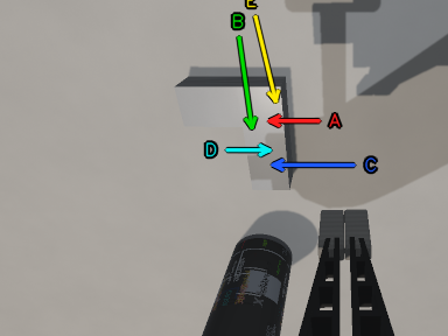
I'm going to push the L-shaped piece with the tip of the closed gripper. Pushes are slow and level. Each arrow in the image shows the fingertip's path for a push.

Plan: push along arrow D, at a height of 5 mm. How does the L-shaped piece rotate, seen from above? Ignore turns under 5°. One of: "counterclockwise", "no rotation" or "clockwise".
counterclockwise
